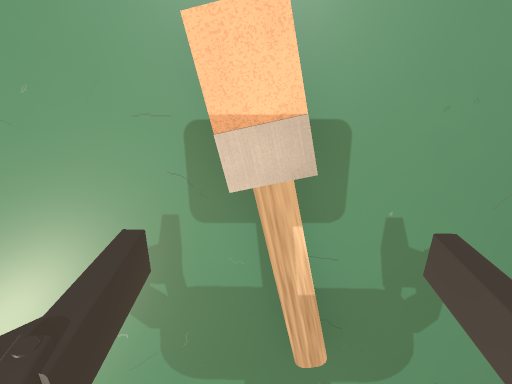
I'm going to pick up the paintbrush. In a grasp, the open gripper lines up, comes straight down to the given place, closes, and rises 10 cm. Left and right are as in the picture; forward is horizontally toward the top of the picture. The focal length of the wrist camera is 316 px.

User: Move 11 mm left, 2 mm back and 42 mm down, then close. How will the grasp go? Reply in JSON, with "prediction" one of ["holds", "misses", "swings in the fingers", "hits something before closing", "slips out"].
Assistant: {"prediction": "holds"}

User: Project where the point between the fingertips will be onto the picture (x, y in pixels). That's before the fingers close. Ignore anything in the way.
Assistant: [256, 208]

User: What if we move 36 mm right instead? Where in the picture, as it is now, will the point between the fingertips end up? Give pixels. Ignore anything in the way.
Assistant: [391, 254]
